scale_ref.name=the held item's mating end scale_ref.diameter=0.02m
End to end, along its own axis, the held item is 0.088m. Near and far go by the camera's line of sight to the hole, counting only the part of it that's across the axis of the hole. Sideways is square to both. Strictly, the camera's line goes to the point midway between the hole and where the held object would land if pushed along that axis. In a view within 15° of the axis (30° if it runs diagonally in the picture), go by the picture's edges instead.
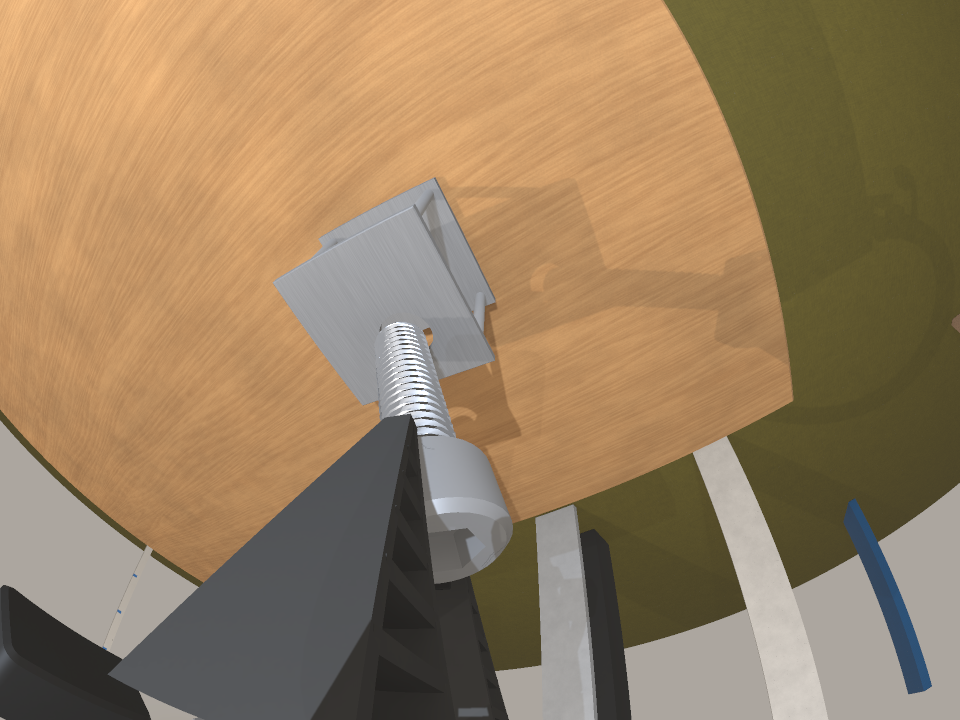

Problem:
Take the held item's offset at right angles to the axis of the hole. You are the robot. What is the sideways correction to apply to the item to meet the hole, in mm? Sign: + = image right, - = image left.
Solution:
+1 mm

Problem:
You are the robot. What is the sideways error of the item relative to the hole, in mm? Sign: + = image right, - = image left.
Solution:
-1 mm

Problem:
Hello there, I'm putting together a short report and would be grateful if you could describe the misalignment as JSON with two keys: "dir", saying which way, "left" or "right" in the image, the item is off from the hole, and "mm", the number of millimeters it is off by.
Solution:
{"dir": "left", "mm": 1}

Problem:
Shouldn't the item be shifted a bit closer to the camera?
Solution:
Yes

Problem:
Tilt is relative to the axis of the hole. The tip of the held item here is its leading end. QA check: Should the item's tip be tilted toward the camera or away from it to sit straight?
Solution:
The tip should be tilted 10.0° toward the camera.

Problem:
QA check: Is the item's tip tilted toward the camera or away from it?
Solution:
The tip is tilted 10.0° away from the camera.

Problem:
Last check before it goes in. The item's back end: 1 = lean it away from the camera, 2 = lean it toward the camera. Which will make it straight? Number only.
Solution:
1

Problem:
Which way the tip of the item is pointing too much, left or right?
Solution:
It points too much to the left.

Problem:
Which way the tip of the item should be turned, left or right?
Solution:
It should be turned to the right.
